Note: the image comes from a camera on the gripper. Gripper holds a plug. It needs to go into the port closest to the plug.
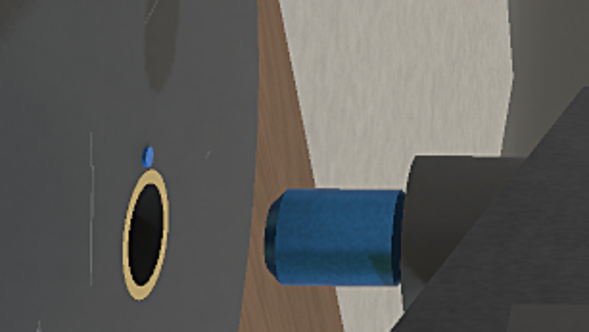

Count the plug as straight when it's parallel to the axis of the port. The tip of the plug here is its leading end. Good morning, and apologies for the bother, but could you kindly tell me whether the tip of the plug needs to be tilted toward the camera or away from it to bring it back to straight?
Away
